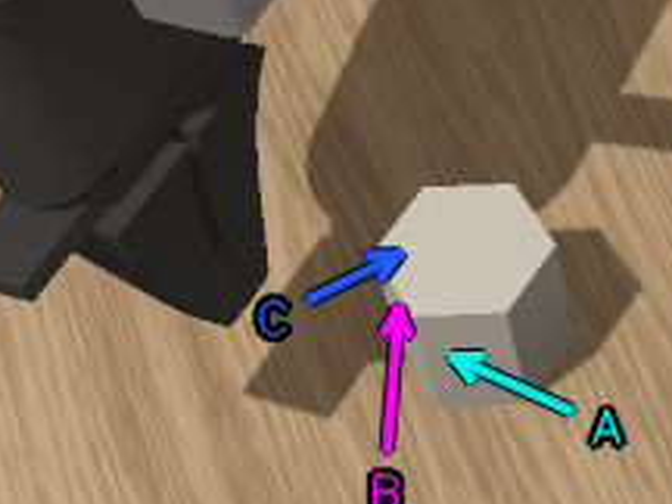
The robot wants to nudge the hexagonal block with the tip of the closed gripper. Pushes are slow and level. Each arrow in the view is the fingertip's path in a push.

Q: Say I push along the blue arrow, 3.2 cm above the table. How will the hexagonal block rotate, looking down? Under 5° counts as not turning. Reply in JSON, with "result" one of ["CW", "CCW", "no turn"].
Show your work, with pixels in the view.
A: The push goes from (310, 298) to (398, 255).
In the view, it goes mostly right.
The center of mass is at (476, 296). Projected to the push's height, it's at (468, 267).
The push's line passes above the center of mass.
Pushing right, above the center of mass, turns it clockwise.
Answer: {"result": "CW"}
